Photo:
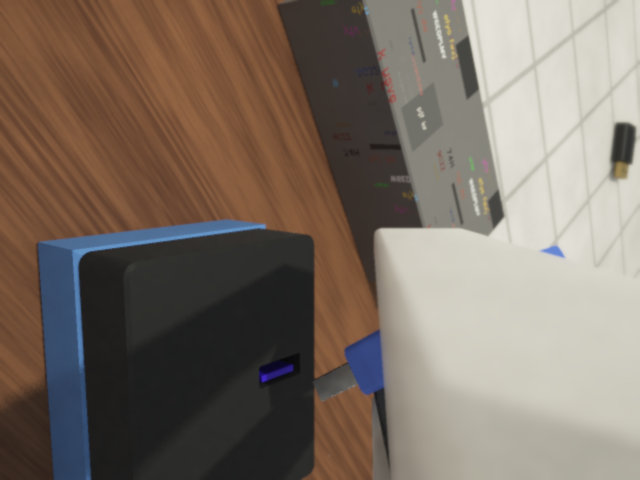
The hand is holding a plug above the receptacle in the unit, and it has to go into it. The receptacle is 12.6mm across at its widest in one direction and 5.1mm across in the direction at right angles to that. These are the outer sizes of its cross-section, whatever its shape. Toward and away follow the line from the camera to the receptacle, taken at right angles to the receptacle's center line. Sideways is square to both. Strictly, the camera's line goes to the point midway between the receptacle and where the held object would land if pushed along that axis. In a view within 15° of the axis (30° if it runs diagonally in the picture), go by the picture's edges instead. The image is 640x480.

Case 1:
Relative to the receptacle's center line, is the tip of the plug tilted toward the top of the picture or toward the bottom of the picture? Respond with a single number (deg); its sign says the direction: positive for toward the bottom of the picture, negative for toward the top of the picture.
30

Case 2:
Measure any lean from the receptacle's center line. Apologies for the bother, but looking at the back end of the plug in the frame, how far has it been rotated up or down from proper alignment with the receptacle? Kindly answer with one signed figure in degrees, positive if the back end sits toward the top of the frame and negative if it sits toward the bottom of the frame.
+30°

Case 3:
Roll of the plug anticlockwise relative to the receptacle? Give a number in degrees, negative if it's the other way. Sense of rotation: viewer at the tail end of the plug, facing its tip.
0

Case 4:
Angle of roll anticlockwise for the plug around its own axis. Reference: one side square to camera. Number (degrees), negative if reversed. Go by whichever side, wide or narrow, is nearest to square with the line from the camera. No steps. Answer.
-2

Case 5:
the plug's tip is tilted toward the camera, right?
no

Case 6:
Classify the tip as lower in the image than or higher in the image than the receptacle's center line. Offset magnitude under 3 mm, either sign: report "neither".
neither

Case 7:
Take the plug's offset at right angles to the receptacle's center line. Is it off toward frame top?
Yes

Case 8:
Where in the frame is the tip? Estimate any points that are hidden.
(334, 383)

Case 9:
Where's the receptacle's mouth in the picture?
(280, 370)

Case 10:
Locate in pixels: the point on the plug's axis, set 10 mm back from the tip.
(368, 366)

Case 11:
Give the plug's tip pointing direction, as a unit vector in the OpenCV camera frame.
[-0.64, 0.46, 0.61]

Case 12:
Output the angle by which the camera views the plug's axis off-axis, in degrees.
47 deg

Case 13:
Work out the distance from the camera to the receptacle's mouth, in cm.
14.5 cm

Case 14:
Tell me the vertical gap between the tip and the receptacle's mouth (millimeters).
15.3 mm

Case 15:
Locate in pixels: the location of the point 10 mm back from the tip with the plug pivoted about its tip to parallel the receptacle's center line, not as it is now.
(374, 396)
